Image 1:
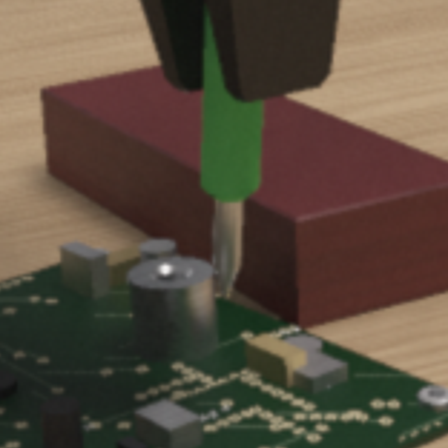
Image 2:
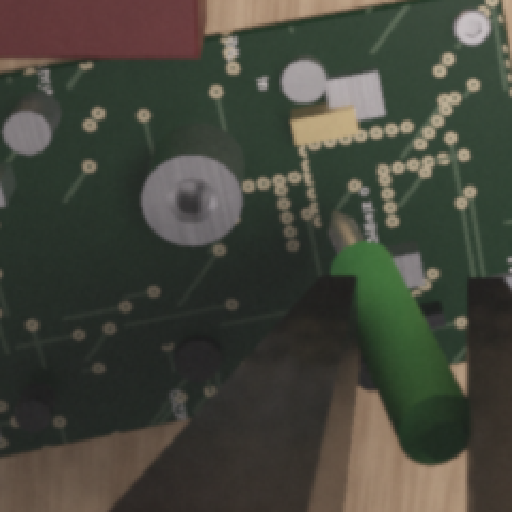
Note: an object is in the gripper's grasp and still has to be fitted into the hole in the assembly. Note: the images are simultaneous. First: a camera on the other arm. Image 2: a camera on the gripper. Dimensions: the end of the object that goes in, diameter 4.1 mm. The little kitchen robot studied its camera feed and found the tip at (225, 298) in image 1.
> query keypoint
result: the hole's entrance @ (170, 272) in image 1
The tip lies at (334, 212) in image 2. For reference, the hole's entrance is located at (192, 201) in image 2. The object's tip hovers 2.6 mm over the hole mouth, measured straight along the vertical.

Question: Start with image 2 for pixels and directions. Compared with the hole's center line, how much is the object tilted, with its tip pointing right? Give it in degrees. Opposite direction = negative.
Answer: -9
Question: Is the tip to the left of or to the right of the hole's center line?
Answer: Right
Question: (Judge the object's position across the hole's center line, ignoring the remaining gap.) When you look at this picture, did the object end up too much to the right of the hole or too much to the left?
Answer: right
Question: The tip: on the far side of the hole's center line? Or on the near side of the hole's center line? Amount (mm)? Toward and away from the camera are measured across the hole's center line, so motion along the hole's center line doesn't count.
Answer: Far side, 0.1 mm
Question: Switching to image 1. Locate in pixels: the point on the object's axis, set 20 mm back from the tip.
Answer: (229, 181)
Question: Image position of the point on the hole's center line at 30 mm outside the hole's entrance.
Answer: (159, 97)
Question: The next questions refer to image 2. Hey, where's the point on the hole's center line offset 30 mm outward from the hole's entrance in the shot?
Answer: (175, 298)
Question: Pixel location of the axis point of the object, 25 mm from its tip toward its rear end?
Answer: (371, 289)
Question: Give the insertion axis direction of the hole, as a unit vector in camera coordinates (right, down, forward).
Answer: [-0.14, -0.29, 0.95]
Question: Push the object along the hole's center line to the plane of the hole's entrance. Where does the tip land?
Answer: (333, 205)
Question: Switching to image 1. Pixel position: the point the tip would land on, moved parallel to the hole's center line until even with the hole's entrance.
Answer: (225, 313)
